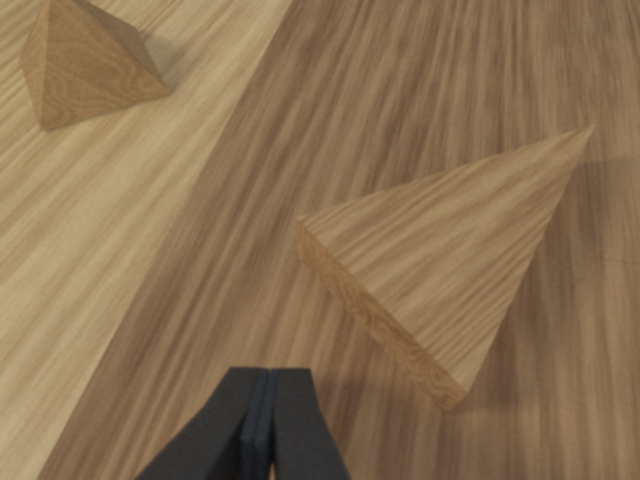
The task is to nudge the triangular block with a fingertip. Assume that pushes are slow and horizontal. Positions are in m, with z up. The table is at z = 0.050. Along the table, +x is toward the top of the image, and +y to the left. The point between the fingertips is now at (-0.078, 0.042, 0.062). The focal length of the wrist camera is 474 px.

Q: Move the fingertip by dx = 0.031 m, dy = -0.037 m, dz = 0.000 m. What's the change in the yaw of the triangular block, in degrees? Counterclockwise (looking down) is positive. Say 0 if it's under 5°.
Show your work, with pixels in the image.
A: The push goes from (270, 391) to (400, 286).
In the image, it goes mostly right.
The center of mass is at (451, 247).
The push's line passes through the center of mass.
Pushing right, through the center of mass, slides it with almost no turn.
Answer: 0
